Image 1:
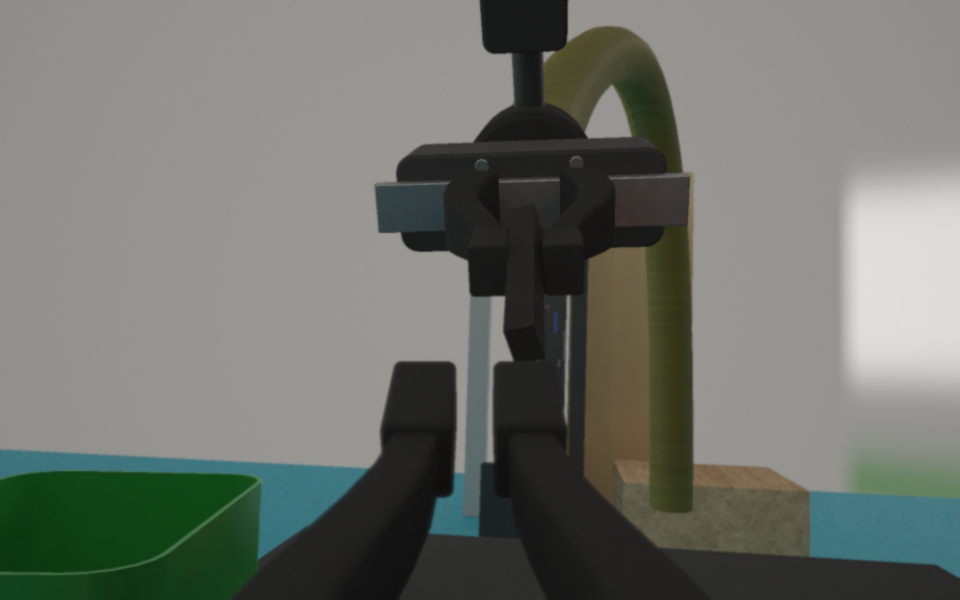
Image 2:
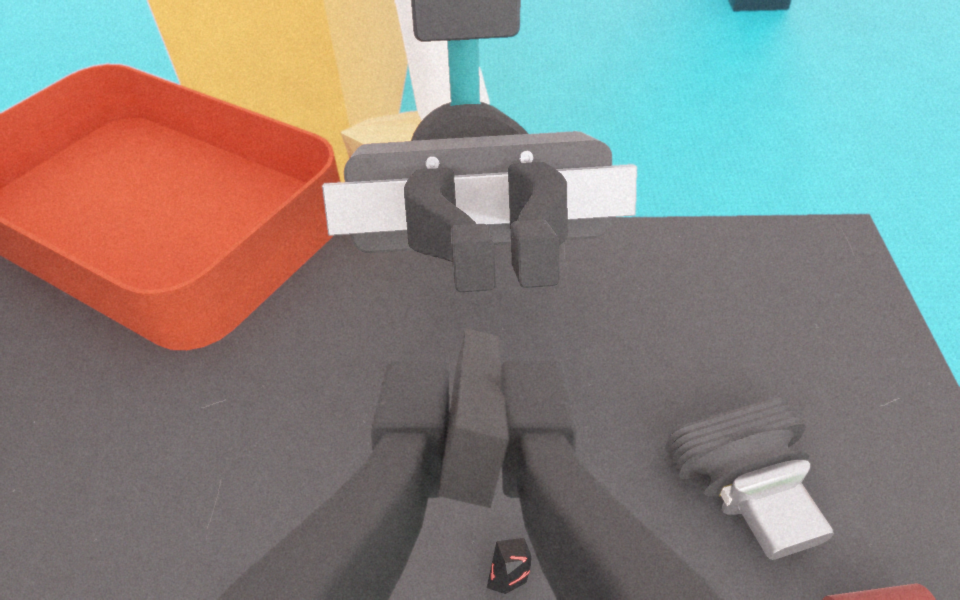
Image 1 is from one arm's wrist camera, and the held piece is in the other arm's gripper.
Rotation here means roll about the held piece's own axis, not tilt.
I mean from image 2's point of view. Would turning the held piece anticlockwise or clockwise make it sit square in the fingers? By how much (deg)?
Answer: Anticlockwise, 14 degrees
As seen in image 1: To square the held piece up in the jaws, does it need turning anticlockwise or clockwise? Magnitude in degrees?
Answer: Clockwise, 14 degrees
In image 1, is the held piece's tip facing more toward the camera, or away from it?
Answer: Toward
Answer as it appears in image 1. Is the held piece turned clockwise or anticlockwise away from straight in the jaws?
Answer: Anticlockwise
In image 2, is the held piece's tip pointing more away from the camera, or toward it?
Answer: Away
